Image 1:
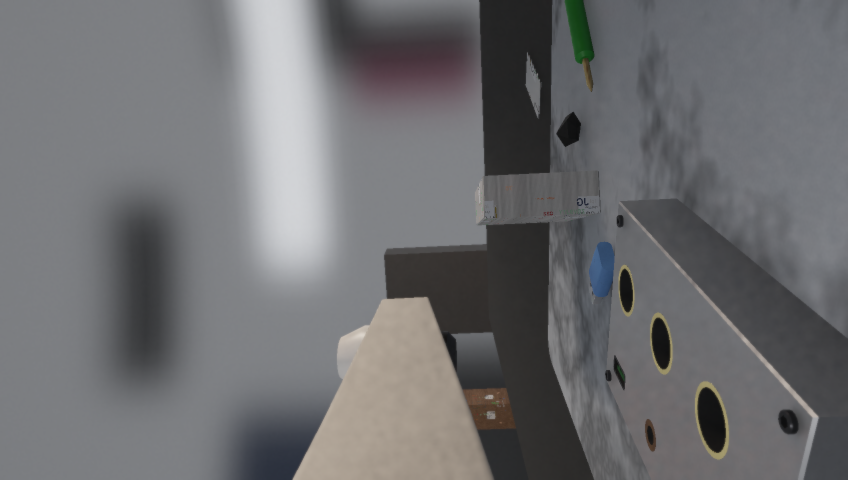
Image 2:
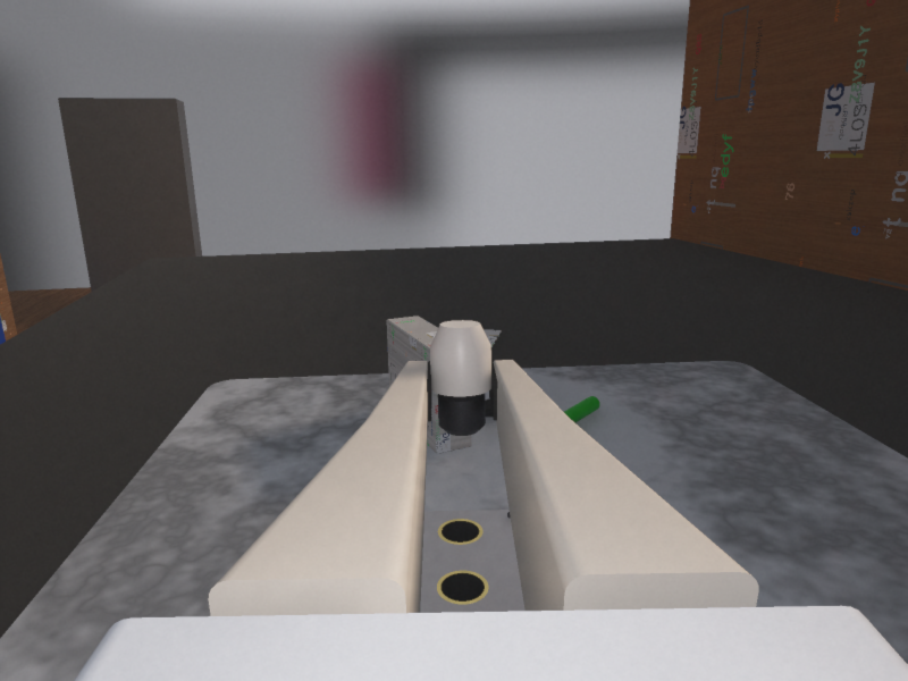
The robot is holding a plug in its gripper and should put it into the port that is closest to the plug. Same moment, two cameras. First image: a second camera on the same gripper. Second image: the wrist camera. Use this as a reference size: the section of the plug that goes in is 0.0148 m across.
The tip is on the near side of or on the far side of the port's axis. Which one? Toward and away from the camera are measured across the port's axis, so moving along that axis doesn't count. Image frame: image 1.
Near side
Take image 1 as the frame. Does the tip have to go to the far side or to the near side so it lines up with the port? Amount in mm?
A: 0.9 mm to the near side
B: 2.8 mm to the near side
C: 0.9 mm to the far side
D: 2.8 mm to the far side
D
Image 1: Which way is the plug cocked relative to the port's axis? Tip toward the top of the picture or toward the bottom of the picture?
Down
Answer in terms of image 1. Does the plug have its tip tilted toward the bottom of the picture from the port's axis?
Yes
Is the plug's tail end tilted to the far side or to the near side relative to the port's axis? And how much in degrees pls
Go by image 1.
4° to the far side
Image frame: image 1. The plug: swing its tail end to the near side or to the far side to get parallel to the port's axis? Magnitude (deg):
4° to the near side
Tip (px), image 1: [455, 356]
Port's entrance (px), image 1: [660, 343]
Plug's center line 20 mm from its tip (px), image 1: [388, 357]
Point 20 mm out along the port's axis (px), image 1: [592, 345]
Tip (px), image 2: [462, 430]
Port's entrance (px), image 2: [462, 586]
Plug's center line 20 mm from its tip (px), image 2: [460, 368]
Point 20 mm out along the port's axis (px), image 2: [462, 536]
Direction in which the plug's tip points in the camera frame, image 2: [0.02, 0.98, 0.21]
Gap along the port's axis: 60.6 mm
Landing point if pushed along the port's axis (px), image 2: [463, 592]
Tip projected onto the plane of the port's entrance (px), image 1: [664, 348]
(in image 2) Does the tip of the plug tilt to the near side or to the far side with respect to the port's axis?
Near side
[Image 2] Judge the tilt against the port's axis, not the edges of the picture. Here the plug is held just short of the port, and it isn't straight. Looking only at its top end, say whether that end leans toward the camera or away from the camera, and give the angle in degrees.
Away from the camera, 4°
